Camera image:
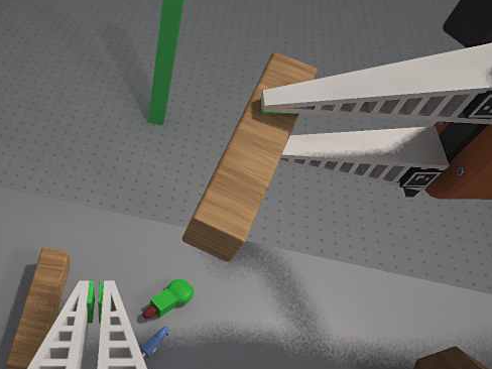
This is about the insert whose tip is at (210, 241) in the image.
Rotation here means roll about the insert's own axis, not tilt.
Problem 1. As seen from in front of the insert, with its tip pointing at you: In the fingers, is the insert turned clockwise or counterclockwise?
Clockwise

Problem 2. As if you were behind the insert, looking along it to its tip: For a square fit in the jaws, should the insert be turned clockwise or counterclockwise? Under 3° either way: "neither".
Clockwise

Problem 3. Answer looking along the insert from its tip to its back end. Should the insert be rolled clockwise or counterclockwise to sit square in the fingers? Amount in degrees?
7° counterclockwise

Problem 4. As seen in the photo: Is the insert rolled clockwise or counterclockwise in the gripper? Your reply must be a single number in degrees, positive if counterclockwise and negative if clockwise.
-7
